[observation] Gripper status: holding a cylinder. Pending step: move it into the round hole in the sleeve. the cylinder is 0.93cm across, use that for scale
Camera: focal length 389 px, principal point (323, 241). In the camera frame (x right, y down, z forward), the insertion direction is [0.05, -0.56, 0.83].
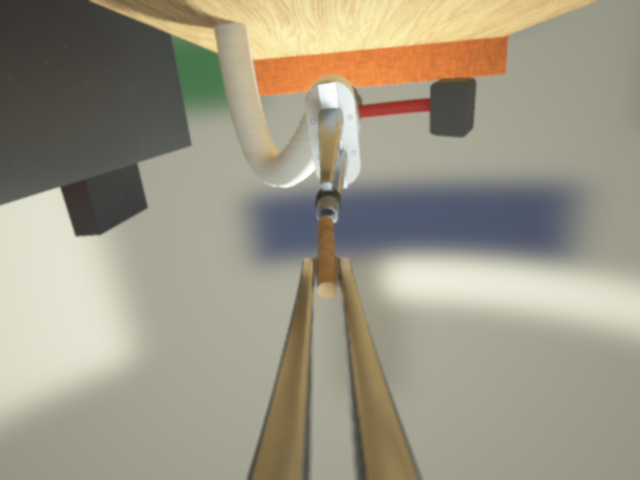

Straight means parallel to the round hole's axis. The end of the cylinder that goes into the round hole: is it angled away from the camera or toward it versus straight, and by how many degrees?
Away from the camera, 3.4°
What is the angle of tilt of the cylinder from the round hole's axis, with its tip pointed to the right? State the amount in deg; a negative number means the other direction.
-3.0
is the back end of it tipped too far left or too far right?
right
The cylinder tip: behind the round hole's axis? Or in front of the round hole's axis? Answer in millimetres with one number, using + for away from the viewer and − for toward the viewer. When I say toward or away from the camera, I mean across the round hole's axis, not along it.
-0.8
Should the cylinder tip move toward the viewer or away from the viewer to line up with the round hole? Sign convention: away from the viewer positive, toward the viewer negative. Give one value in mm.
0.8
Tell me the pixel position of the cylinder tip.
(325, 223)
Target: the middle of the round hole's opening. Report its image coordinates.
(327, 215)
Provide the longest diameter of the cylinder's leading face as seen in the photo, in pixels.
16 px
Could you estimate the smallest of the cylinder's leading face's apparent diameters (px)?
14 px
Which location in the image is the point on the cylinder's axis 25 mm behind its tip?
(325, 244)
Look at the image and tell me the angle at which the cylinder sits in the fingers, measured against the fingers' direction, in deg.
0.0°
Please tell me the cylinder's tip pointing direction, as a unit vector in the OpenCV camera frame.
[-0.01, -0.51, 0.86]
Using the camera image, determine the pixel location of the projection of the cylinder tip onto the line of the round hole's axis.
(326, 224)
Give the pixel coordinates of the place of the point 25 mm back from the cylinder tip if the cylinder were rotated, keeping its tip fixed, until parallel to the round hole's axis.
(323, 246)
